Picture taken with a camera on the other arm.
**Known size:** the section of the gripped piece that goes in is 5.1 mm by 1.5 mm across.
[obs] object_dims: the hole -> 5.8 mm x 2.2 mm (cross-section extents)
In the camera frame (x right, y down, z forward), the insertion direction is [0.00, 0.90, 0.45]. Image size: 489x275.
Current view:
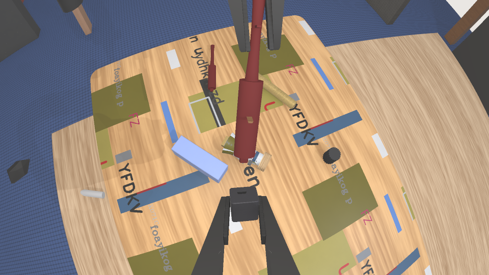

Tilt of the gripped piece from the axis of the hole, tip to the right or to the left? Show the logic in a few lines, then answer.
Tip at (243, 162)
50 mm back along its center line: (251, 75)
If it were straight, that would be at (242, 75)
The difference has a component of 9.0 px to the right
At about 2.02 px/mm, that's 9.0 / 2.02 = 4.5 mm
Its rear end leans asin(4.5 / 50) = 5° that way, so its tip points to the left
Answer: Left

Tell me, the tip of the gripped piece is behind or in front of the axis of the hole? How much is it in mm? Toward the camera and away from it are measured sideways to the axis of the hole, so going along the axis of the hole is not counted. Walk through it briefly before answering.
Tip at (243, 162), hole at (241, 192)
Gap along the axis ≈ 19.6 mm
Pushed straight in, it lands at (243, 188)
Its miss has a component of 4.0 px away from the viewer
Scale that way ≈ 1.02 px/mm
Offset = 4.0 / 1.02 = 3.9 mm
Answer: 3.9 mm behind

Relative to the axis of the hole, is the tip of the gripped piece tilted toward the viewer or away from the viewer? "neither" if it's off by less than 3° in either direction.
neither

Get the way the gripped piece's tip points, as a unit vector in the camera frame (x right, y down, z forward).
[-0.08, 0.90, 0.43]

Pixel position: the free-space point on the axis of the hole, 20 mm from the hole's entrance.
(241, 165)

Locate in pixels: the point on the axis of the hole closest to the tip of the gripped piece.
(241, 166)

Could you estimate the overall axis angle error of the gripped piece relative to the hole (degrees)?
5
